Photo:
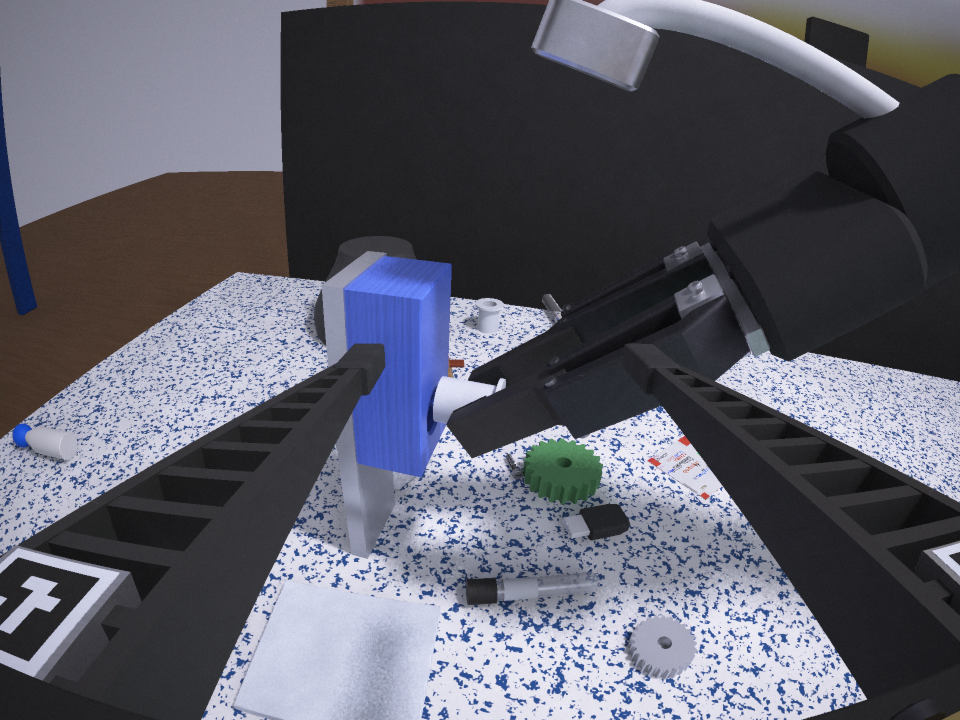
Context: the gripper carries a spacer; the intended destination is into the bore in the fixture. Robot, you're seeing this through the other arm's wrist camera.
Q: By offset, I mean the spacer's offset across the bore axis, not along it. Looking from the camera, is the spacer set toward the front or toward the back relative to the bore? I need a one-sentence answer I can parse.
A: It is set toward the front.
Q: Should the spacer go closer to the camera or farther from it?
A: Farther
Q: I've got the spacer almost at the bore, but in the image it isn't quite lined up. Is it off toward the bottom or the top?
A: top
